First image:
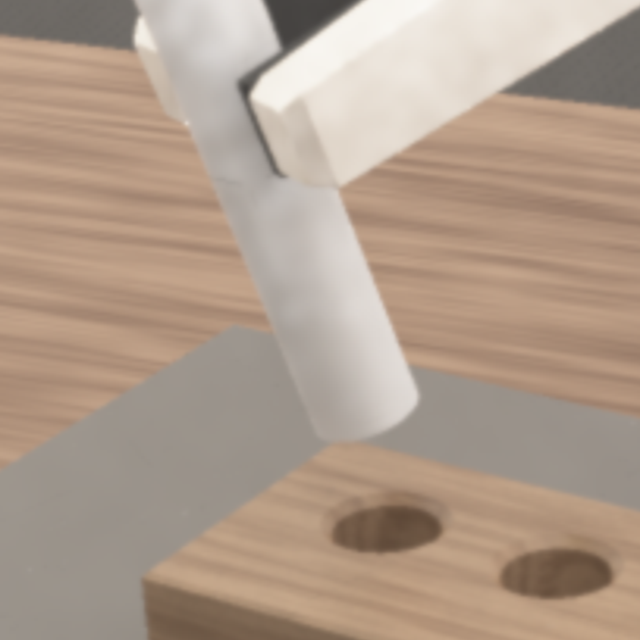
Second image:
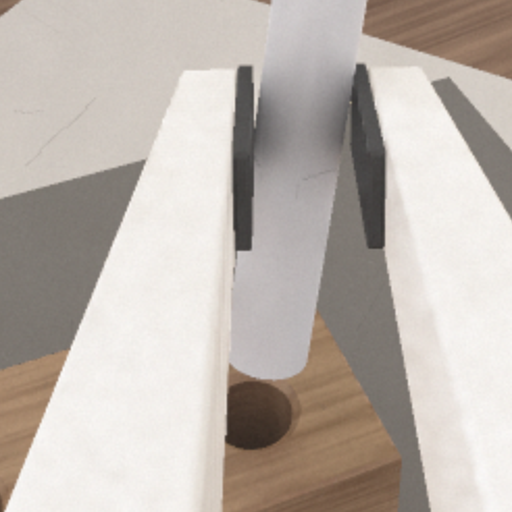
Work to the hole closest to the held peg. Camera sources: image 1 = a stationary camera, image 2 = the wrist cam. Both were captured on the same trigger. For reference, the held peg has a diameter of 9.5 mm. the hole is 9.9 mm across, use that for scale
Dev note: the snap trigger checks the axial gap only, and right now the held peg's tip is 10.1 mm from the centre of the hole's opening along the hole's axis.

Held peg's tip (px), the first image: x=366, y=412
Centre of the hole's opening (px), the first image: x=386, y=521
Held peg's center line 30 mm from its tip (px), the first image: x=243, y=109
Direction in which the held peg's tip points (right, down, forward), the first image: [0.31, 0.81, 0.50]
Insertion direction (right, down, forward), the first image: [0.03, 0.87, 0.49]
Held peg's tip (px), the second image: x=265, y=353
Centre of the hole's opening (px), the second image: x=251, y=409
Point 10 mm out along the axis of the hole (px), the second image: x=249, y=354
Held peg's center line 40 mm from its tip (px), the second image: x=314, y=32
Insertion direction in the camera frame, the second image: [0.01, 0.80, 0.60]
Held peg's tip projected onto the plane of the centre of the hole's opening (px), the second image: x=267, y=408
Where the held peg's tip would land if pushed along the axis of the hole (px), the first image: x=373, y=514
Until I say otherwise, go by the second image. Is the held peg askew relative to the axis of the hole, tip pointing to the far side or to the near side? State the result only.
Near side
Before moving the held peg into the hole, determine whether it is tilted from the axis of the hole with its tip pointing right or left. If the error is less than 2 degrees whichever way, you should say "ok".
Left
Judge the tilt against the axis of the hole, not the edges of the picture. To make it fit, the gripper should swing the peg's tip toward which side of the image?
Right
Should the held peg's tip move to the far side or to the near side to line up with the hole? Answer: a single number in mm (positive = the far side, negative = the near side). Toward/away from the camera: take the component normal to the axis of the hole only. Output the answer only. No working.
0
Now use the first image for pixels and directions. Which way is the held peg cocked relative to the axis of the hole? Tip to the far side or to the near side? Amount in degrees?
Far side, 1 degree
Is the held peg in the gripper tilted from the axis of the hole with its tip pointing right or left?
Right
